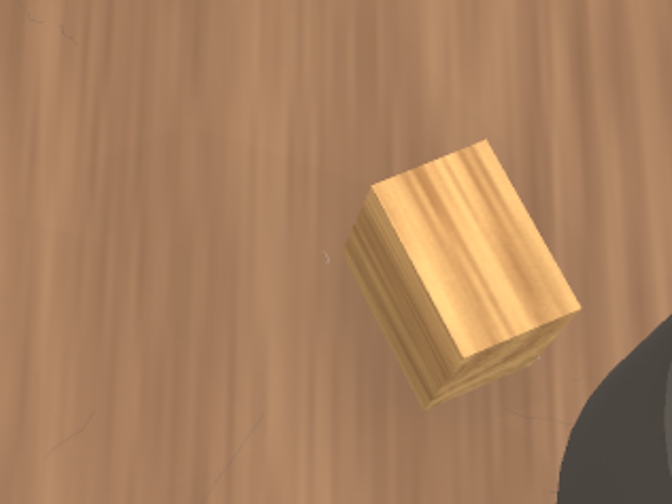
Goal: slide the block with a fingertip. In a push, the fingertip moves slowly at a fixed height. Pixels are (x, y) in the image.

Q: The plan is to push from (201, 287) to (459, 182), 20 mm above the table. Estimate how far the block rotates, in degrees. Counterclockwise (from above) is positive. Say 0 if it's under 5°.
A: -74

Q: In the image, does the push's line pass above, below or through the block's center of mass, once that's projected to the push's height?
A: Above it

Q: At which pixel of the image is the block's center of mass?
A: (454, 278)

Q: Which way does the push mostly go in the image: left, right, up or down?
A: right
